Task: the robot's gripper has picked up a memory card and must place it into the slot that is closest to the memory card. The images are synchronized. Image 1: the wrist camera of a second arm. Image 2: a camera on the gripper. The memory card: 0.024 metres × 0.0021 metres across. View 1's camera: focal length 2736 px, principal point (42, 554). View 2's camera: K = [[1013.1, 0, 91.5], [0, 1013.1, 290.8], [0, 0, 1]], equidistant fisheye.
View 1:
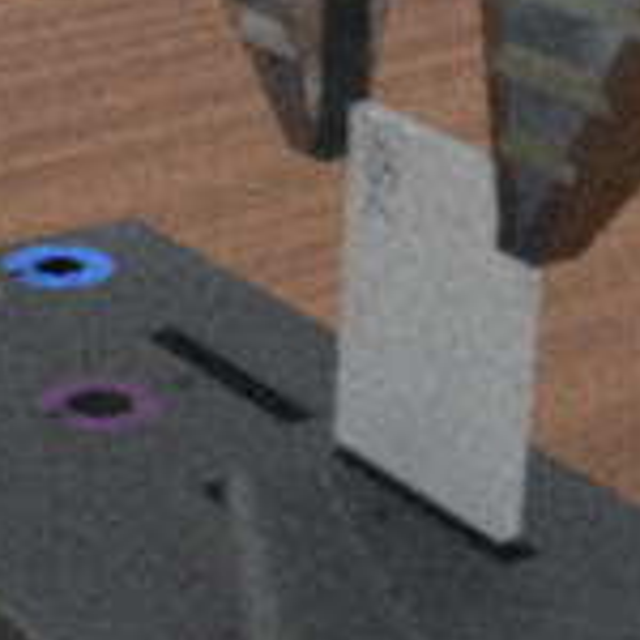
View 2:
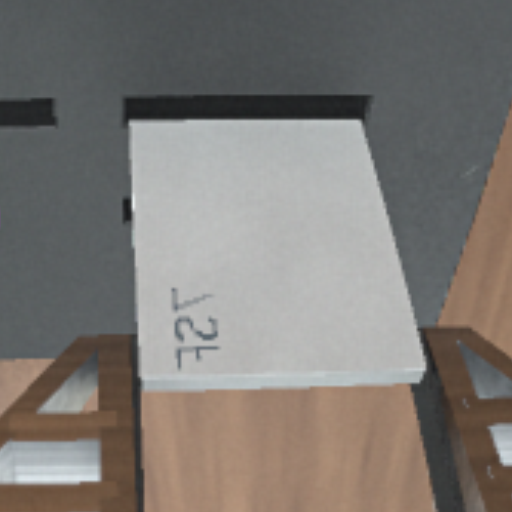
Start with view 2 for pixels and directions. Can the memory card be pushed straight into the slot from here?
No. Shift the memory card 0.8 mm to the near side. Then push it straight in.
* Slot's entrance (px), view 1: (432, 500)
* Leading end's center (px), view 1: (423, 487)
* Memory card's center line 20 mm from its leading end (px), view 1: (437, 275)
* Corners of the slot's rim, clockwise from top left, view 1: (331, 451), (364, 443), (541, 552), (506, 562)
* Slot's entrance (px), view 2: (247, 111)
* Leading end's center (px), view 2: (245, 126)
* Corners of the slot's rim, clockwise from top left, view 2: (124, 98), (369, 97), (364, 124), (124, 126)
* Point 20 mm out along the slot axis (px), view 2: (271, 254)
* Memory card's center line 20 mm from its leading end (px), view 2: (269, 272)
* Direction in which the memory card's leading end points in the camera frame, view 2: [0.00, -0.76, 0.64]
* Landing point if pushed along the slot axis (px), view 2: (244, 117)
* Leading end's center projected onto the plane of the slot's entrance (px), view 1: (422, 501)
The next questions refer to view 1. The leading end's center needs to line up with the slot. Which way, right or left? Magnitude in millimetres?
0.9 mm right
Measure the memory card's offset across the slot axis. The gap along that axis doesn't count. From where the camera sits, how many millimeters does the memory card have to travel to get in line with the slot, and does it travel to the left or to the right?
0.9 mm, to the right
